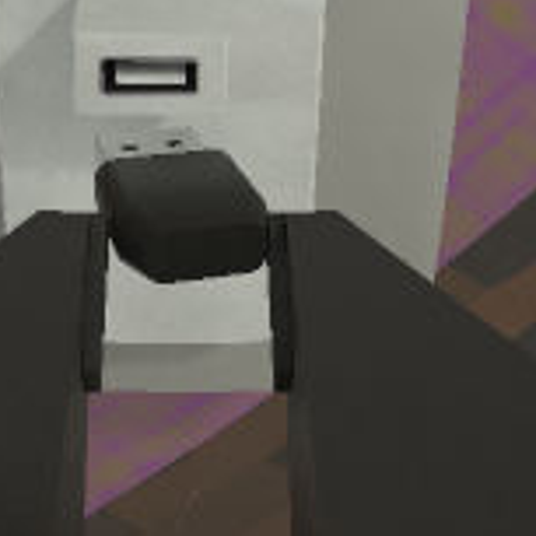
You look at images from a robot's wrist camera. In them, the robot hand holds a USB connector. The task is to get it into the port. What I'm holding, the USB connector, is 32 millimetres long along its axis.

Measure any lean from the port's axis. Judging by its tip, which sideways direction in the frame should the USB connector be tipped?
Right
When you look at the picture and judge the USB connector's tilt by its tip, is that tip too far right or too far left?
The tip is too far left.
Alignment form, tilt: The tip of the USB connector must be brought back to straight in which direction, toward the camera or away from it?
The tip must be brought back 16° toward the camera.
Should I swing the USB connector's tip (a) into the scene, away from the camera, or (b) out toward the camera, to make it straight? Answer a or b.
b
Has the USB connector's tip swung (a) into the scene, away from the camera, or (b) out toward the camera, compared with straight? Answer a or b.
a
